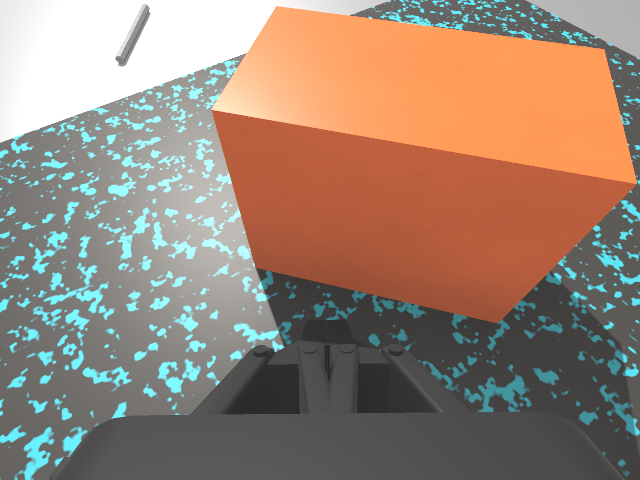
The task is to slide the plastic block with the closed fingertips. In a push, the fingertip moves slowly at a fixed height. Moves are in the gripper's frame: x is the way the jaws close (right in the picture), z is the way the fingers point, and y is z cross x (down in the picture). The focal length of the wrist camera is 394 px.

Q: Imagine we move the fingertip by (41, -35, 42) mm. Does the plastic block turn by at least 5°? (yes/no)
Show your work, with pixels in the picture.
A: The push goes from (326, 343) to (414, 225).
In the picture, it goes mostly up.
The center of mass is at (397, 179). Projected to the push's height, it's at (386, 224).
The push's line passes right of the center of mass.
Pushing up, right of the center of mass, turns it counterclockwise.
Answer: yes

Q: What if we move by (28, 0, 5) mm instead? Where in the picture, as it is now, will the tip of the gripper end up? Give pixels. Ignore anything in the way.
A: (397, 335)
